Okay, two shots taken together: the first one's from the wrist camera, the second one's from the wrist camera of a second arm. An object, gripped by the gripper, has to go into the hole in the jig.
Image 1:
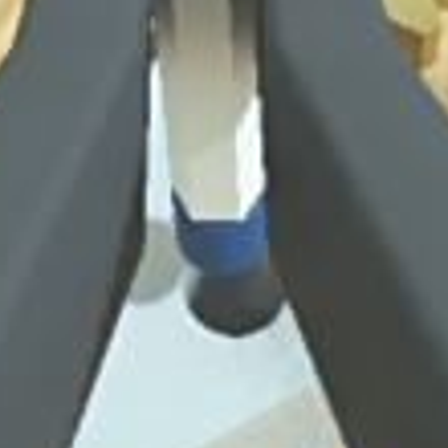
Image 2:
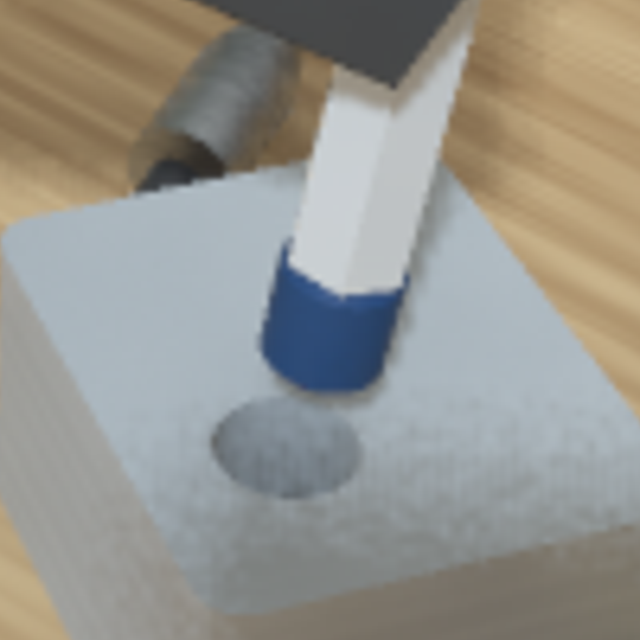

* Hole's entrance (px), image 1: [235, 282]
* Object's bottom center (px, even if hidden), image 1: [221, 236]
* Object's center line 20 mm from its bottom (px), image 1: [214, 127]
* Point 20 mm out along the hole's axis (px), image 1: [234, 200]
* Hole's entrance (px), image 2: [287, 447]
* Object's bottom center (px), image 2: [319, 361]
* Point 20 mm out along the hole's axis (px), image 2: [309, 246]
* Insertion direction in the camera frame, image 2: [-0.01, 0.77, 0.64]
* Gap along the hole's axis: 8 mm
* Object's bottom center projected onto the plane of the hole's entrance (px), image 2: [310, 438]
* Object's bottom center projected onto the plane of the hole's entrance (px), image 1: [222, 267]
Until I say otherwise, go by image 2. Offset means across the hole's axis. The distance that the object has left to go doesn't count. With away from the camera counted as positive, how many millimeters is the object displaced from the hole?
1 mm
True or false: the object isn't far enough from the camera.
False
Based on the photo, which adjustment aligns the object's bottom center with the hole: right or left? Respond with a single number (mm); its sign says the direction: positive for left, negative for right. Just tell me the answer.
2
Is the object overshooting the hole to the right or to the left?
right
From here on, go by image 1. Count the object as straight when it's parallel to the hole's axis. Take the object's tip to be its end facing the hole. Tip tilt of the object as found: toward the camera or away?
As found, the tip is tilted 6° toward the camera.
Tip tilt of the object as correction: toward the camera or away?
As correction, the tip should be tilted 6° away from the camera.
